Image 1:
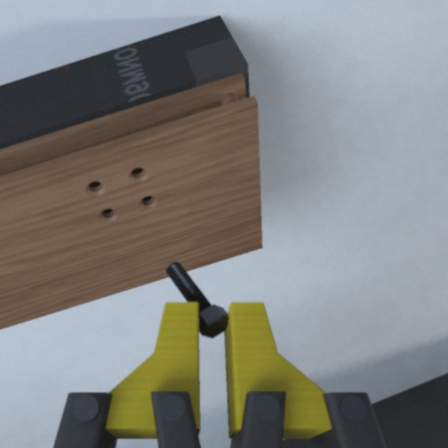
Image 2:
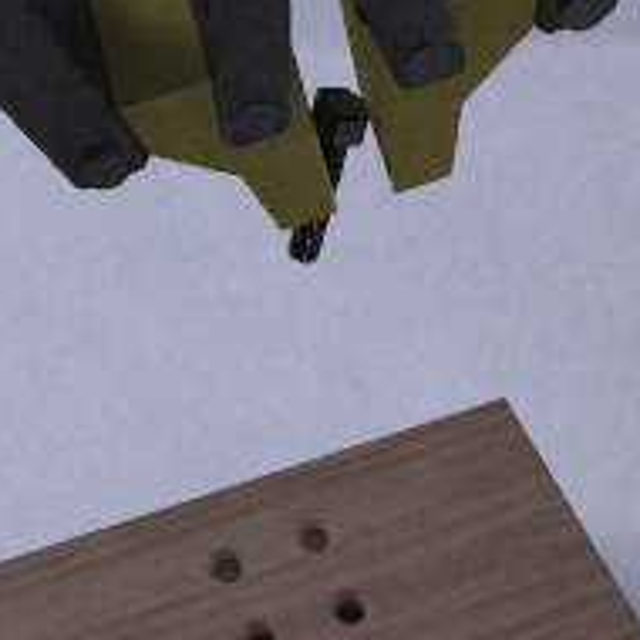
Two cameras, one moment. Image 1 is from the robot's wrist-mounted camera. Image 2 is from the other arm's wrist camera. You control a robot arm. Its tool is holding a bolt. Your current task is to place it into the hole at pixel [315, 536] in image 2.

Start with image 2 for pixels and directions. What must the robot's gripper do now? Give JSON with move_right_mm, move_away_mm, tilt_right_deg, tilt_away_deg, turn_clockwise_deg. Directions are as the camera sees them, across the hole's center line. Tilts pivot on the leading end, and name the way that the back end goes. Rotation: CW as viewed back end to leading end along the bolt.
{"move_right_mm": 2.8, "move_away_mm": -12.1, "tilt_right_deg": -12, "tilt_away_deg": -12, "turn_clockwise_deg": 0}

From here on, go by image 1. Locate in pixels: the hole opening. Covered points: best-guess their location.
[138, 175]

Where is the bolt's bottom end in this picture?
[173, 267]

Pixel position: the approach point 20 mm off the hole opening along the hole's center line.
[152, 224]

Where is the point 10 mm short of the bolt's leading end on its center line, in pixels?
[194, 296]

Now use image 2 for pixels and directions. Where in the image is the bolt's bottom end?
[302, 254]

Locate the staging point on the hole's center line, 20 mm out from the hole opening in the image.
[318, 457]

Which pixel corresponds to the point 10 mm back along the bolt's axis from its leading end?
[322, 181]

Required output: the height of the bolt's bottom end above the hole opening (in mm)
44

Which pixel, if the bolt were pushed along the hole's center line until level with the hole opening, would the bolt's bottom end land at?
[298, 468]

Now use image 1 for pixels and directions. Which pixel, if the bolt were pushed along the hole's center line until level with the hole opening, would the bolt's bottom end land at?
[136, 142]
